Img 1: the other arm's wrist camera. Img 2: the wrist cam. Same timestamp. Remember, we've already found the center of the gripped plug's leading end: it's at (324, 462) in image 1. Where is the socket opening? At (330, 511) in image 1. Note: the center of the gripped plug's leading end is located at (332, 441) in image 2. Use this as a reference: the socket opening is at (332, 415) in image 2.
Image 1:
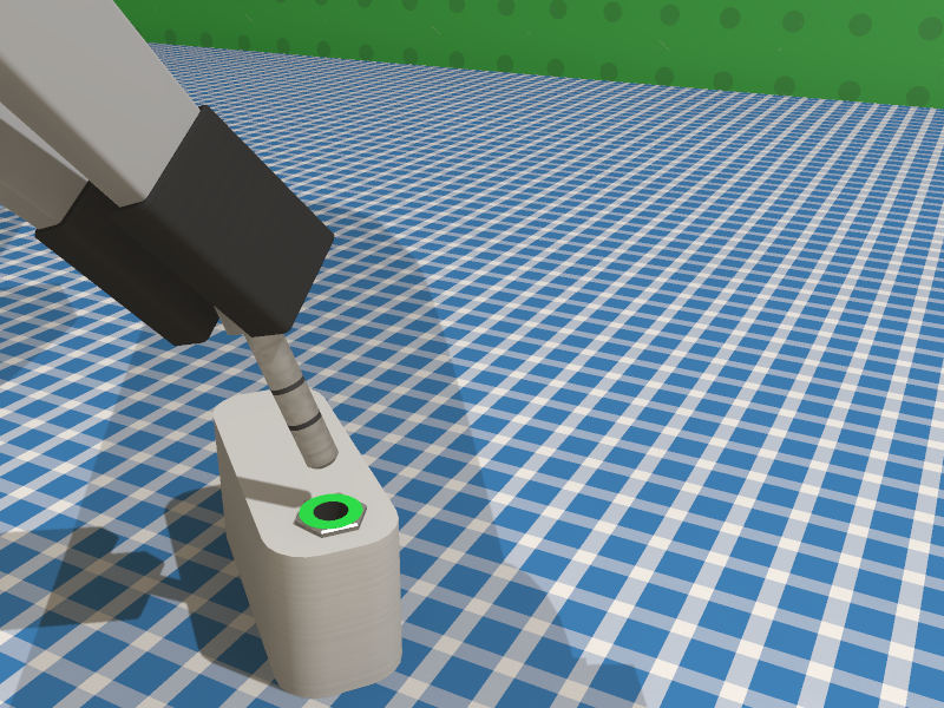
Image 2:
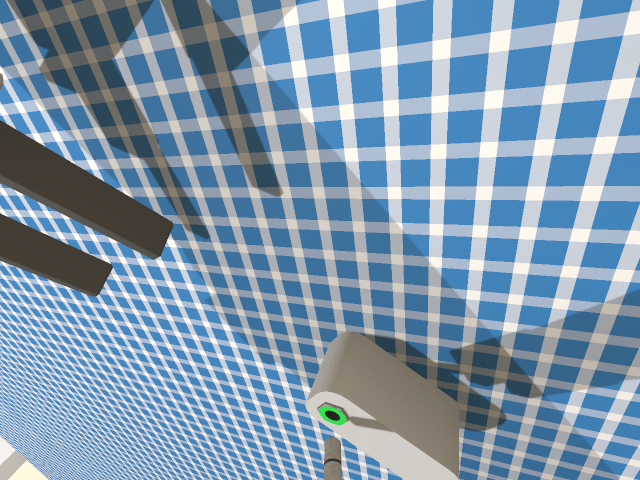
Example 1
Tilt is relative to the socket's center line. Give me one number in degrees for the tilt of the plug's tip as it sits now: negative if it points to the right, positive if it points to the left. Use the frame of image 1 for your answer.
-19.9°

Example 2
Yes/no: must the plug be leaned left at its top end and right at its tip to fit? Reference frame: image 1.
no

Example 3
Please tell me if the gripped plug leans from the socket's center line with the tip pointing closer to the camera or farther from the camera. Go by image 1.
closer

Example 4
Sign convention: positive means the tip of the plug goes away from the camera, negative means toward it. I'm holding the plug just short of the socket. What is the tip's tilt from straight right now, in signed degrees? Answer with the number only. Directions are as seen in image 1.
-5.9

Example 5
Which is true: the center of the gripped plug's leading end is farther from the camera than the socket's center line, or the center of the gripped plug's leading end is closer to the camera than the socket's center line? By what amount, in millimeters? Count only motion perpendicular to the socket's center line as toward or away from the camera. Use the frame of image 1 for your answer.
farther, 3 mm

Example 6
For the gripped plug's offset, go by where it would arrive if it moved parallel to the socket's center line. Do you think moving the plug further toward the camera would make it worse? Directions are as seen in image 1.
No
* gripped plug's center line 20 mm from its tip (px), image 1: (280, 369)
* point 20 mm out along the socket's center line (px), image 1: (325, 416)
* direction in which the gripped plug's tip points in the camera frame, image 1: [0.34, 0.87, 0.35]
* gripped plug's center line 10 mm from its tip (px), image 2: (332, 466)
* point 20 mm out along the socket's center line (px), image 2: (315, 466)
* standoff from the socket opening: 9 mm
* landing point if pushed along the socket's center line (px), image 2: (338, 420)
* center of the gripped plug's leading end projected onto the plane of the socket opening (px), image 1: (327, 501)
